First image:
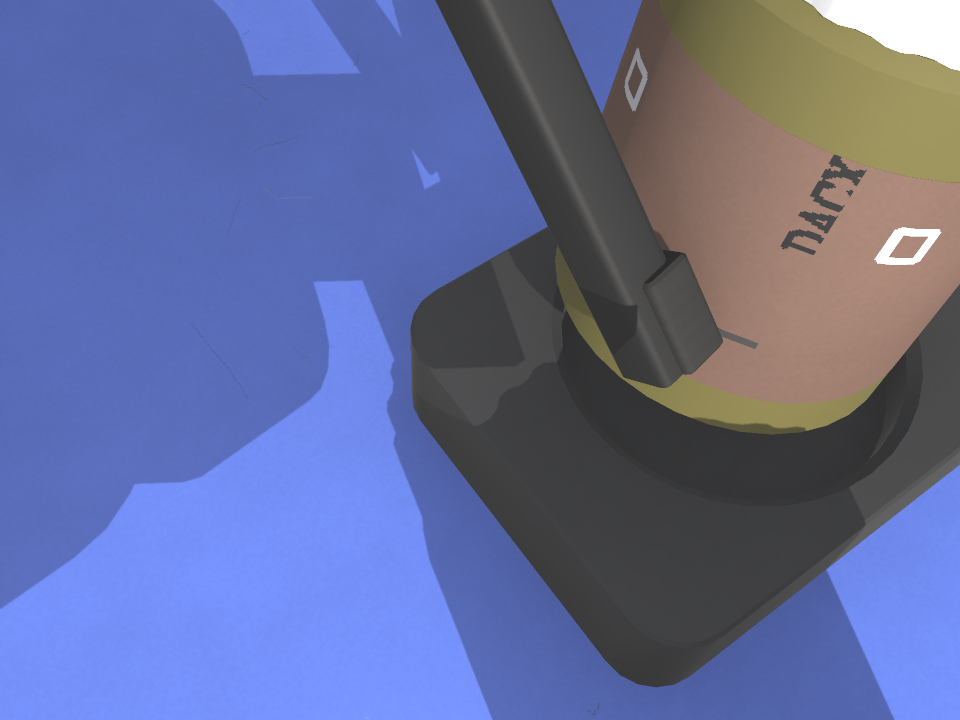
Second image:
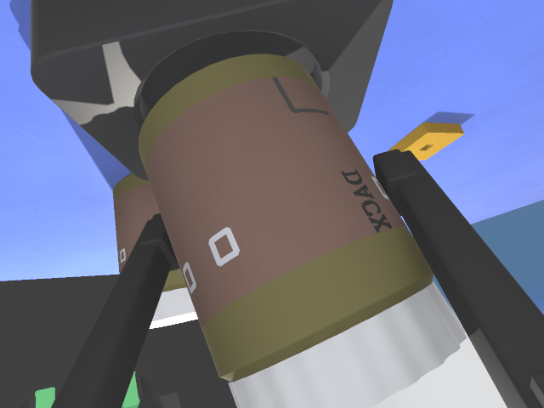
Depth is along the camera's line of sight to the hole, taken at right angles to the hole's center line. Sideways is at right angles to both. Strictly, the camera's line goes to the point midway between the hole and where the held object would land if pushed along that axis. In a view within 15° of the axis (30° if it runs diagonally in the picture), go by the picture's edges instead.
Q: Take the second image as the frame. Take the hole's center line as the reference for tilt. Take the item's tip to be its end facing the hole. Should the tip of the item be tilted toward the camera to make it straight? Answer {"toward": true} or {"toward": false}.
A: {"toward": true}
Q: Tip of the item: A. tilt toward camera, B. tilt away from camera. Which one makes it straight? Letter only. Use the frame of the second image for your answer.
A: A
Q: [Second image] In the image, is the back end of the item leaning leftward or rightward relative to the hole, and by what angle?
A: Rightward, 12°
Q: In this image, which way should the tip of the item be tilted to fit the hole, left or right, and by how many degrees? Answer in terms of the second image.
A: Right, 12 degrees
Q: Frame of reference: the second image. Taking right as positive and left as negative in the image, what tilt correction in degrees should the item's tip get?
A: 12°
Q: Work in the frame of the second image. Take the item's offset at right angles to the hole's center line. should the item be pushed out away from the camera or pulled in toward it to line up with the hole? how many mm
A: pushed out away from the camera, 4 mm
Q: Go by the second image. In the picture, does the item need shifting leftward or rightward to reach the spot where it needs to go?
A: It needs shifting rightward.
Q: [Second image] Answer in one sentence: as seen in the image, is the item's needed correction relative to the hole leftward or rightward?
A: Its needed correction is rightward.
